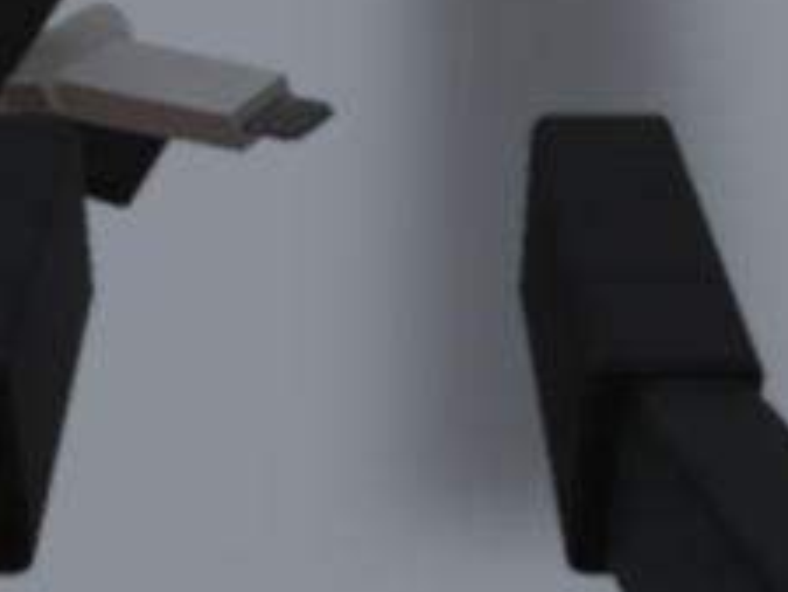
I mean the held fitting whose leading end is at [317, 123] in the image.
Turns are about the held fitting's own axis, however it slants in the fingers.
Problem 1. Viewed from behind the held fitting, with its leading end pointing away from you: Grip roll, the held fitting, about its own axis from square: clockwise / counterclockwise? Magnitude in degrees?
24 degrees counterclockwise
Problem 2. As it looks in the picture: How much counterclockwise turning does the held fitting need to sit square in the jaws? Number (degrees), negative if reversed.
24
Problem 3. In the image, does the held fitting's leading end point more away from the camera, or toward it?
toward
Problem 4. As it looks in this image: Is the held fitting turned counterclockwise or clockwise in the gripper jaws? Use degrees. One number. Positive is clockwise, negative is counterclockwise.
24
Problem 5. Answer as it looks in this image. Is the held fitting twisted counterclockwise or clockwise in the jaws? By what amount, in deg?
24 degrees clockwise
